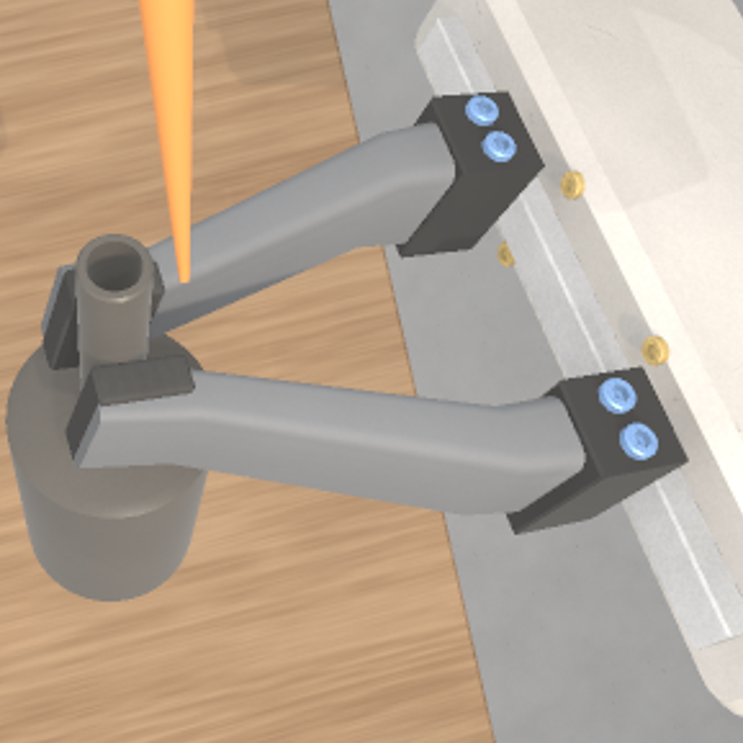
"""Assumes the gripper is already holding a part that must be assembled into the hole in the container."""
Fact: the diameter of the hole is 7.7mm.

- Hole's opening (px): x=114, y=266
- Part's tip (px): x=184, y=278
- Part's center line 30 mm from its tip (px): x=171, y=85
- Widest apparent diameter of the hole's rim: 57 px
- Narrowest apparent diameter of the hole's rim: 50 px
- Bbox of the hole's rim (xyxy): [85, 241, 143, 291]
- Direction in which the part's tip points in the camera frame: [0.09, 0.68, 0.73]
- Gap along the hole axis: 0.4 mm
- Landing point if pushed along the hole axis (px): x=184, y=280
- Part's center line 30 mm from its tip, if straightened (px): x=201, y=145
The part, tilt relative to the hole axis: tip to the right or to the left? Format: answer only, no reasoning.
Right
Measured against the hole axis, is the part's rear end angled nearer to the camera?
No
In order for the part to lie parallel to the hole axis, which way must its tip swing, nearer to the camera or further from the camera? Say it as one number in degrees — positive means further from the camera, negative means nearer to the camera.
18
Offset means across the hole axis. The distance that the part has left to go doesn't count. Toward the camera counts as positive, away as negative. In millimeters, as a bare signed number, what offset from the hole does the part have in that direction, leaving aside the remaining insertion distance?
1.4
